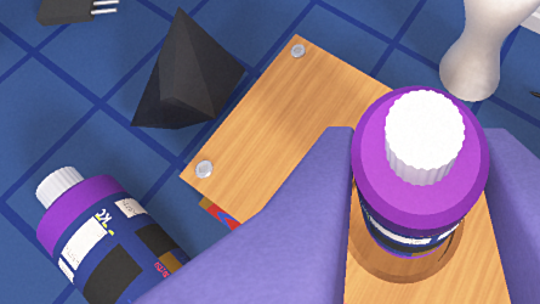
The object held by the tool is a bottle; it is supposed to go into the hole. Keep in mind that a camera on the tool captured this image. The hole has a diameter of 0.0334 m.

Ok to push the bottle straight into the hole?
Yes. It's lined up and straight, so slide it straight in.
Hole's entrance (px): (401, 208)
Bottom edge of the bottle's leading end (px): (409, 251)
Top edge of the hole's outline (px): (400, 150)
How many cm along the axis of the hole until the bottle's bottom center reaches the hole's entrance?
Unclear when looking along the axis: roughly 0.00 to 1.00 cm. A side view would settle it.
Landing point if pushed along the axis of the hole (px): (407, 208)
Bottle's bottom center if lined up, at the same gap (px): (402, 206)
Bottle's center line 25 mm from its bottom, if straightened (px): (414, 186)
